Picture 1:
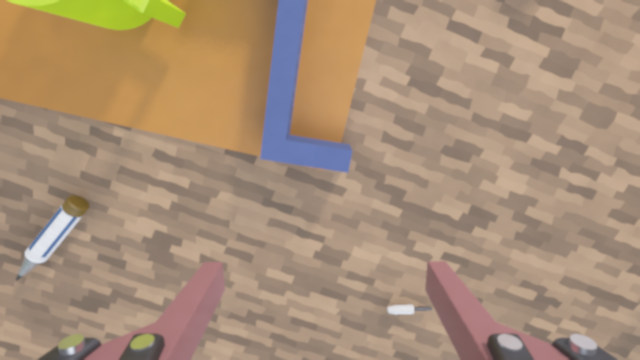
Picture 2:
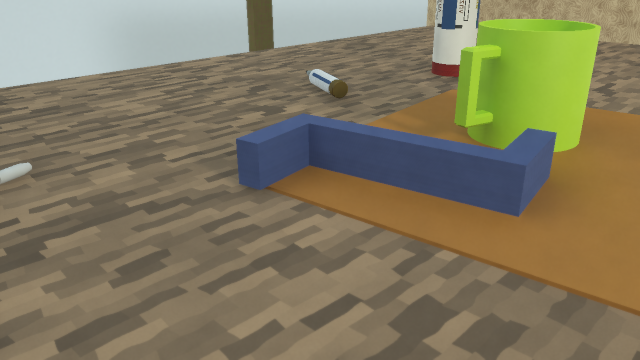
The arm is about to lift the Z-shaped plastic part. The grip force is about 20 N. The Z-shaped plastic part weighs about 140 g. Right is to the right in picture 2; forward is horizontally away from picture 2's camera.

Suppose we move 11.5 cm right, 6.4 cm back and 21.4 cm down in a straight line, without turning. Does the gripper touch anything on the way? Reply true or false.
true
